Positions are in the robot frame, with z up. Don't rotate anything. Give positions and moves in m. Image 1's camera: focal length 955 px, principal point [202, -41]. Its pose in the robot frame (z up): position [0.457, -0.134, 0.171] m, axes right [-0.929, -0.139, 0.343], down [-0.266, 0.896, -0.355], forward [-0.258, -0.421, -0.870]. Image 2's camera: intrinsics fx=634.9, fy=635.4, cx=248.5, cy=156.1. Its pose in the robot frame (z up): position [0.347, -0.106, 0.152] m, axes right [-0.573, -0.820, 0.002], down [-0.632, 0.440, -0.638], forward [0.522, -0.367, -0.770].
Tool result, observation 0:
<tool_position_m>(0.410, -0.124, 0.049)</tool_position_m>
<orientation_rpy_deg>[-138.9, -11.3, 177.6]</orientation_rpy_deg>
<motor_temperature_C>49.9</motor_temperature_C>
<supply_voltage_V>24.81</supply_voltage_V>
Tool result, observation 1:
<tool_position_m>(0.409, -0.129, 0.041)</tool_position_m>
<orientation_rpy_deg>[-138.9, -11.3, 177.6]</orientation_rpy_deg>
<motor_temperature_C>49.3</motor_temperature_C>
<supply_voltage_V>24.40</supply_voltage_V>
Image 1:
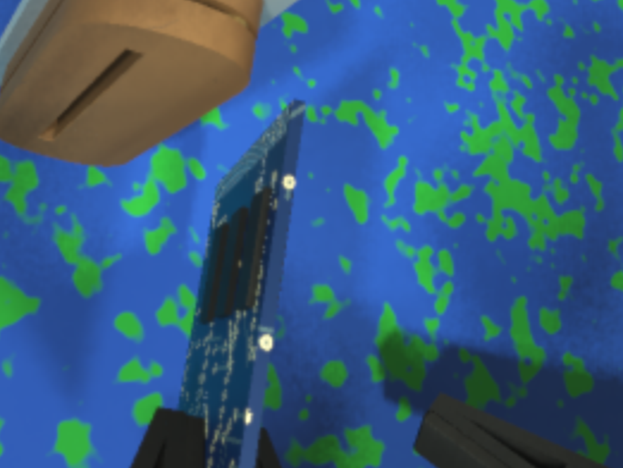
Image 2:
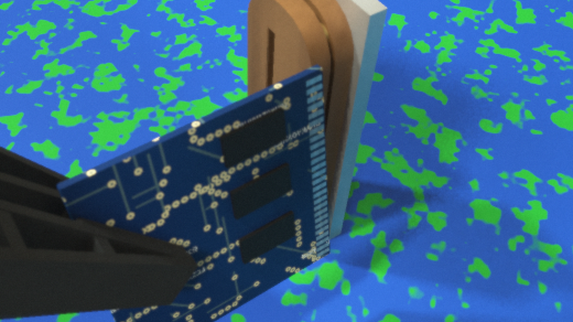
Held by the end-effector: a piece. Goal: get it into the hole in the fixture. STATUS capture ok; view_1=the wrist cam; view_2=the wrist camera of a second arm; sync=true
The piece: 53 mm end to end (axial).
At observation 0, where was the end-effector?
(0.410, -0.124, 0.049)

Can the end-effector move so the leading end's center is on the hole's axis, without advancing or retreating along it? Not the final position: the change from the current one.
(0.025, -0.001, -0.007)
